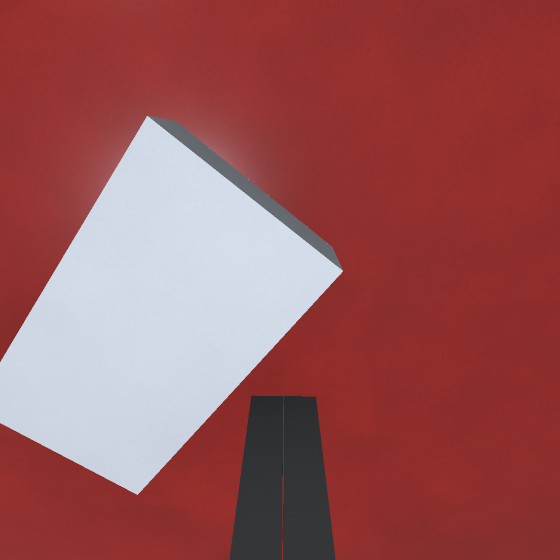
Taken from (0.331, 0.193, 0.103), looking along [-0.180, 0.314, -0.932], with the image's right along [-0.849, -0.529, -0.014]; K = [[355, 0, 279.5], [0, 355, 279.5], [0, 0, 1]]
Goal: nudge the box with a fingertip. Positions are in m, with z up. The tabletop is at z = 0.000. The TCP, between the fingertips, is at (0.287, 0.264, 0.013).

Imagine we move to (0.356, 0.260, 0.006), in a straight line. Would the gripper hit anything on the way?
Yes

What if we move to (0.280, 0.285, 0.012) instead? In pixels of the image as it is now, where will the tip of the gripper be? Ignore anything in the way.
(266, 468)
